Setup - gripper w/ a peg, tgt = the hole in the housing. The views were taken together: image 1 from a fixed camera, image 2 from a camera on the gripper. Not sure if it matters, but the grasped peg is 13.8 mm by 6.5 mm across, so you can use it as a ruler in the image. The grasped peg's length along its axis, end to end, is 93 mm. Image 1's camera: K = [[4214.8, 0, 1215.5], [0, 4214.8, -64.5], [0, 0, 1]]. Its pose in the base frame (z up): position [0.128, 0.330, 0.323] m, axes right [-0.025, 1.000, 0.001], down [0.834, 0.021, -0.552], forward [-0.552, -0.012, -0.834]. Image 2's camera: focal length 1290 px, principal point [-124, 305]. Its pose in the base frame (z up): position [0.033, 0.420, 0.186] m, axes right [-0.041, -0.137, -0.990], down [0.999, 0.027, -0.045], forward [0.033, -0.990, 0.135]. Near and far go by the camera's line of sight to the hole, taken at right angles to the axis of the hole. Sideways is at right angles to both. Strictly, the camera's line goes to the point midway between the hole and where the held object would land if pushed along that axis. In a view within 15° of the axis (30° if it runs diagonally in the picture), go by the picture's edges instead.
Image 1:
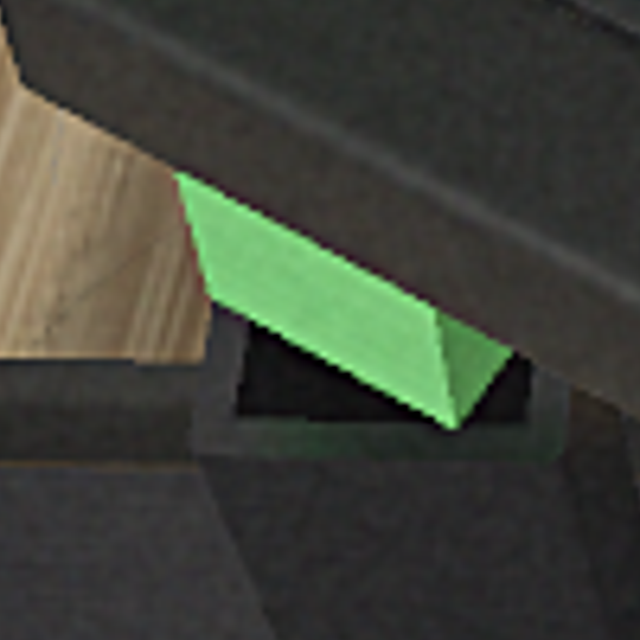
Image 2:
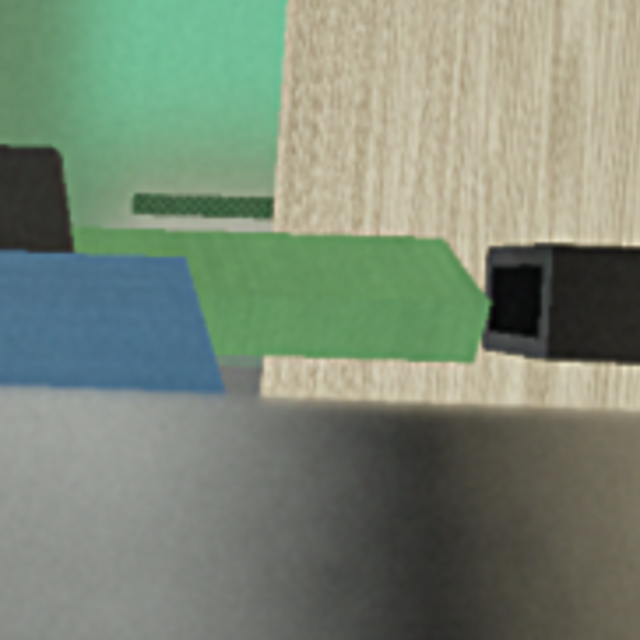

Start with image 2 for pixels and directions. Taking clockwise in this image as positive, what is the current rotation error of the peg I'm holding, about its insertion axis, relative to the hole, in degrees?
+27°
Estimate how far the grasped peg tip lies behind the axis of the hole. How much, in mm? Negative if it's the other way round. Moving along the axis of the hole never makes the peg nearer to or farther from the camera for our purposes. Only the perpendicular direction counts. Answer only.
0.0
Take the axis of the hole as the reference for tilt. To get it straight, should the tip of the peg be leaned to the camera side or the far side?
Lean it 4° to the camera side.
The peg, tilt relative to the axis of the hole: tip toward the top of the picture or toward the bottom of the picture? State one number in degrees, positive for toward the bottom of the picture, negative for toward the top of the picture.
-1
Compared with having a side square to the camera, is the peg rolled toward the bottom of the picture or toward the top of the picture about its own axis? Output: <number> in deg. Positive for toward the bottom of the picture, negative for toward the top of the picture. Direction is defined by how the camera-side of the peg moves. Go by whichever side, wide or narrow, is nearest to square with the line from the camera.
28
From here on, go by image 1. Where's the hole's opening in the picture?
[388, 358]
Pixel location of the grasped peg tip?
[372, 309]
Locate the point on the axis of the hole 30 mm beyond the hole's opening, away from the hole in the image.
[274, 28]
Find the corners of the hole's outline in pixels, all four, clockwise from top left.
[254, 293], [542, 299], [526, 425], [232, 419]
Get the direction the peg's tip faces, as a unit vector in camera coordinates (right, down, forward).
[-0.07, 0.54, 0.84]
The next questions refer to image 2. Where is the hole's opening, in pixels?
[514, 300]
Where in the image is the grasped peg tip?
[458, 298]
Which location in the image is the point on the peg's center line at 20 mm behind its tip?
[249, 291]
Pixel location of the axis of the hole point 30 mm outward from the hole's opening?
[197, 286]
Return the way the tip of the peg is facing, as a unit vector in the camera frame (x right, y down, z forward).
[1.00, 0.03, -0.07]
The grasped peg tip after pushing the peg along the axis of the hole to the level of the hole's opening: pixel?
[514, 300]
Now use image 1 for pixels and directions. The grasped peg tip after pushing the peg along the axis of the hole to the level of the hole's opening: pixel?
[389, 359]
